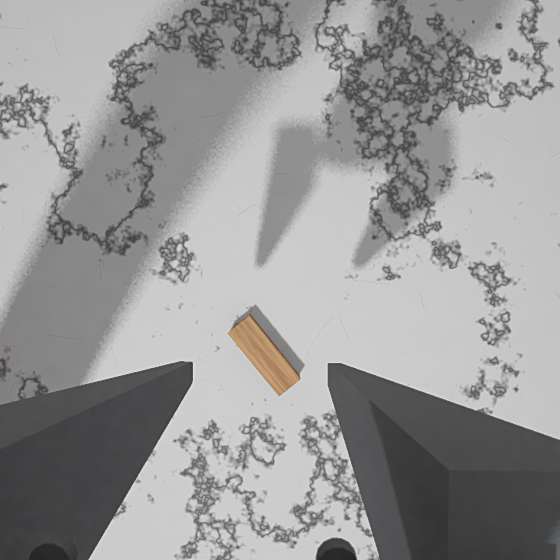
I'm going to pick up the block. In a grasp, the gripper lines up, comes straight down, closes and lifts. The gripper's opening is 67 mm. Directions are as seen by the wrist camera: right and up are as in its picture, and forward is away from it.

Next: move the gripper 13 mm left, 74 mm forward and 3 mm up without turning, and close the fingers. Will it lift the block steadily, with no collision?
Yes.

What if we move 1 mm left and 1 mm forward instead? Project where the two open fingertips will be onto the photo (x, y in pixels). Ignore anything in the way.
[190, 371] and [324, 372]

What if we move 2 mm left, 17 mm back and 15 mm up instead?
[177, 350] and [330, 352]
